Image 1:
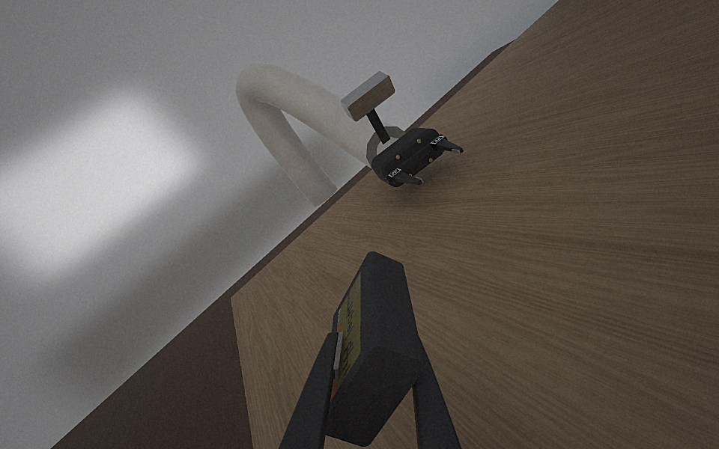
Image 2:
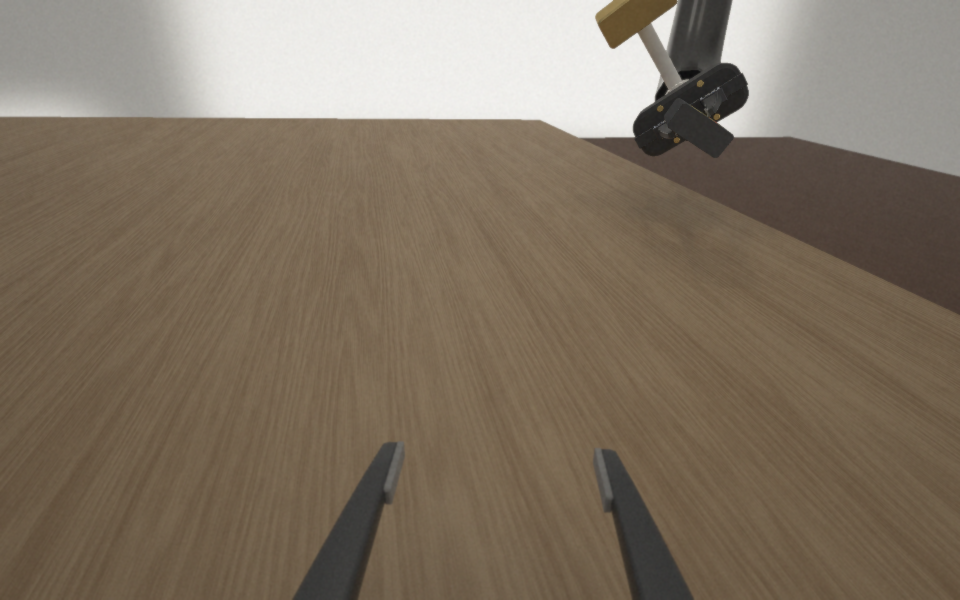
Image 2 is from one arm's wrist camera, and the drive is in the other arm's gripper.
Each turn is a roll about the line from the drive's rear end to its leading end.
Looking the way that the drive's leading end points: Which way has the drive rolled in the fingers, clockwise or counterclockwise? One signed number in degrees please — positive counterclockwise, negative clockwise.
-25.4
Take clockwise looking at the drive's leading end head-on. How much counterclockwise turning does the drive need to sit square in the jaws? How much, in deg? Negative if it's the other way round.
-25.4
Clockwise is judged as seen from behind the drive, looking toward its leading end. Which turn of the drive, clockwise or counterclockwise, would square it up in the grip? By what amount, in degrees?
counterclockwise, 25.4°
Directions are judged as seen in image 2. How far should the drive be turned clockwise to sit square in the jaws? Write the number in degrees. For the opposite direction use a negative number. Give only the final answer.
25.4
